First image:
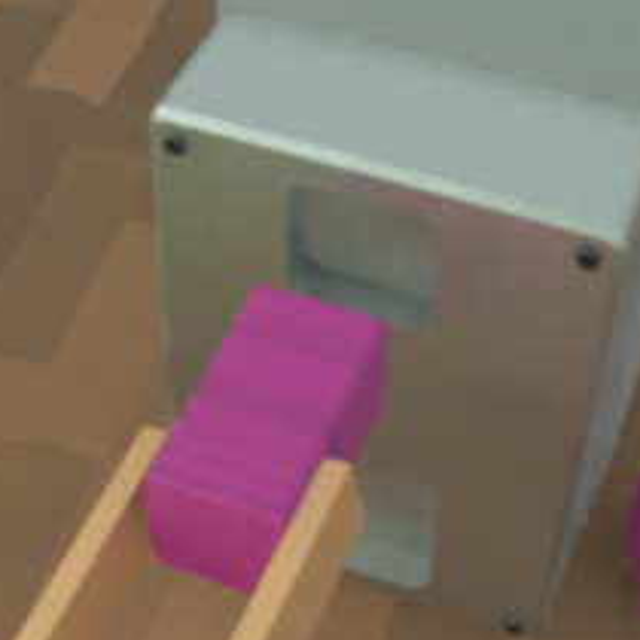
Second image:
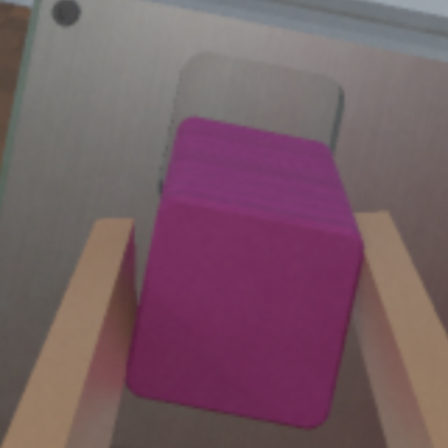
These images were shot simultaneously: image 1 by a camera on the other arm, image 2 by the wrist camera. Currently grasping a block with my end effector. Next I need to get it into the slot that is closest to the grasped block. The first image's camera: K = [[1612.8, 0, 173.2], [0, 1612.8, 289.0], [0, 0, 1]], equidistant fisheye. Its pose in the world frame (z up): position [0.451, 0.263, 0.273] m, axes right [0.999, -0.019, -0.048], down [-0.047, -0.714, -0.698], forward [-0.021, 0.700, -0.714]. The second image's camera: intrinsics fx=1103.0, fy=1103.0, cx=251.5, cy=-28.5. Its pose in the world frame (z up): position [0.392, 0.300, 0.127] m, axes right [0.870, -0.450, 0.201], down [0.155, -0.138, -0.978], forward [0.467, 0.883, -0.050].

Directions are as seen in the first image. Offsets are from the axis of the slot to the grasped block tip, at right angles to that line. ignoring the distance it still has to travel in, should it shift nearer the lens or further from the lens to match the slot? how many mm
nearer the lens, 5.2 mm

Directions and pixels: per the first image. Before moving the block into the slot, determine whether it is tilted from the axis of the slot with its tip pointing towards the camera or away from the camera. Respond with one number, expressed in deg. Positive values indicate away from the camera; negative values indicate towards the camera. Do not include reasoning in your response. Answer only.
-1

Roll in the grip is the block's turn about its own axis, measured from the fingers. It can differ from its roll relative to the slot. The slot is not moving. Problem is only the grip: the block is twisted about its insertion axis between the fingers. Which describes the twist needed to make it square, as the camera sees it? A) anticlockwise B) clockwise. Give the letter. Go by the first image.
A

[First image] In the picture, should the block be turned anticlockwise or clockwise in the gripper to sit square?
anticlockwise
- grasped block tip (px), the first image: [321, 346]
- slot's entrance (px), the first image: [359, 259]
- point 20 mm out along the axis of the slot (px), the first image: [313, 345]
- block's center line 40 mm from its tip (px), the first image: [216, 543]
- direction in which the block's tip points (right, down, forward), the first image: [0.42, -0.68, 0.60]
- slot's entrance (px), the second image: [251, 144]
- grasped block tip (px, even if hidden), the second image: [241, 203]
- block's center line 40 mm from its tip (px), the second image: [244, 314]
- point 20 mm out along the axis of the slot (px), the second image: [254, 176]
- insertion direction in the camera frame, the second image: [-0.02, -0.06, 1.00]
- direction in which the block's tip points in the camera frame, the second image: [-0.01, -0.08, 1.00]
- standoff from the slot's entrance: 15.2 mm
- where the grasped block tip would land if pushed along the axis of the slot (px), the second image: [240, 177]
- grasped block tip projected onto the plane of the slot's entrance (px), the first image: [355, 282]

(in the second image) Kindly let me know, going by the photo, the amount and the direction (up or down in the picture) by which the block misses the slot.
Down, 5.1 mm
